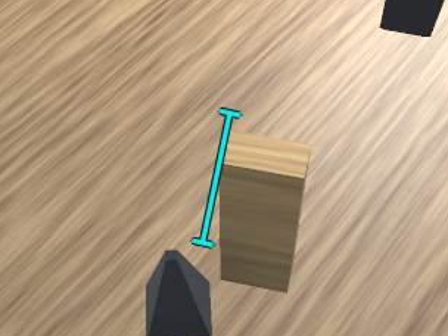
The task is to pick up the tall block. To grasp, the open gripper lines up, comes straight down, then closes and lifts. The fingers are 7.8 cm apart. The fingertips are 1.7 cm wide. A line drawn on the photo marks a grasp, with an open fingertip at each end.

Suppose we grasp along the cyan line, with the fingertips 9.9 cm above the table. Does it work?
Yes
